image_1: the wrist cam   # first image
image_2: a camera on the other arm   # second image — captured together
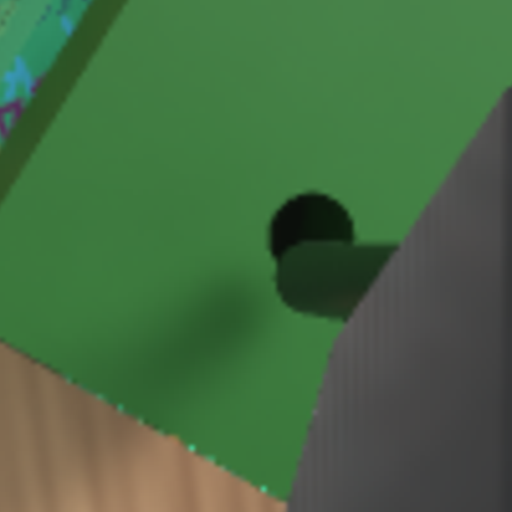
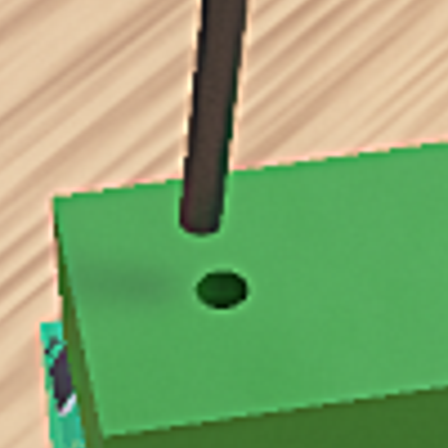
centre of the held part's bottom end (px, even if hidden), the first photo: [310, 277]
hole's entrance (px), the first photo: [311, 236]
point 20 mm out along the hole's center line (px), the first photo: [378, 277]
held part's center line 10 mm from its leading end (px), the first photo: [348, 281]
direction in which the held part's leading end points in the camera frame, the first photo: [-0.31, -0.05, 0.95]
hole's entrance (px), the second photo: [222, 289]
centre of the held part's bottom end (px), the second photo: [199, 224]
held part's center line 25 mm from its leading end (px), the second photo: [223, 13]
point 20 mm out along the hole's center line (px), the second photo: [221, 138]
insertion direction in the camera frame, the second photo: [0.04, 0.57, 0.82]
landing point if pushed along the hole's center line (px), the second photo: [200, 288]
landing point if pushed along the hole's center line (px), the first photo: [284, 260]
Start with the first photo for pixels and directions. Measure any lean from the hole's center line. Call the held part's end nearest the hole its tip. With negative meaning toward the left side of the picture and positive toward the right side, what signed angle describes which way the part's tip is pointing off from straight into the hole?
-2°
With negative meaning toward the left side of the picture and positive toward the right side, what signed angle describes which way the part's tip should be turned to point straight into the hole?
+2°
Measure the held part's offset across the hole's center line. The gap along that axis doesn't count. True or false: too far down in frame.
True
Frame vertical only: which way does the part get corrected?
Toward the top
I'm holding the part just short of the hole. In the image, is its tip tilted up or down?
Down
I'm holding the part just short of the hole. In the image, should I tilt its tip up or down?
Up
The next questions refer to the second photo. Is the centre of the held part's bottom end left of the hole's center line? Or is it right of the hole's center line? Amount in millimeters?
left, 2.2 mm
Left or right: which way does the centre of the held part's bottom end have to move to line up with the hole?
right
